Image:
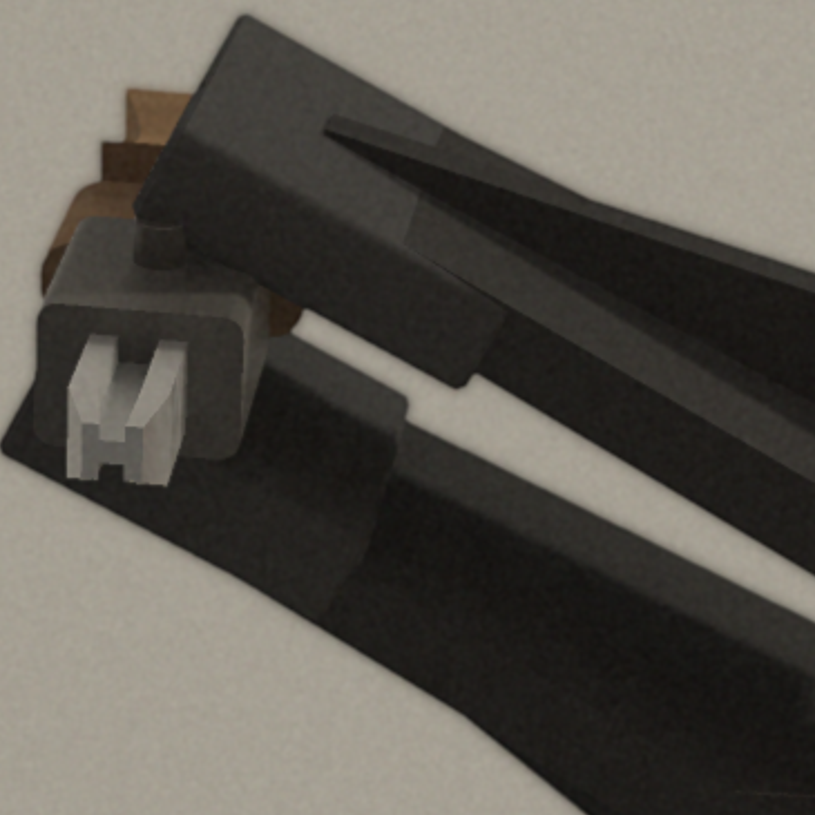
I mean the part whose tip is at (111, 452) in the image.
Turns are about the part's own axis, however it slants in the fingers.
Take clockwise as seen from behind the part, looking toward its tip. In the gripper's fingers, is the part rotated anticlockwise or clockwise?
clockwise

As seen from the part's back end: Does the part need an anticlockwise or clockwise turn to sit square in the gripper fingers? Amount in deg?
25° anticlockwise

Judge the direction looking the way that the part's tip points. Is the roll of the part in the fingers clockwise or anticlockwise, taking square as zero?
clockwise

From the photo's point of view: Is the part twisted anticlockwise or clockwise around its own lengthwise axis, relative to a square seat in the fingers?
anticlockwise
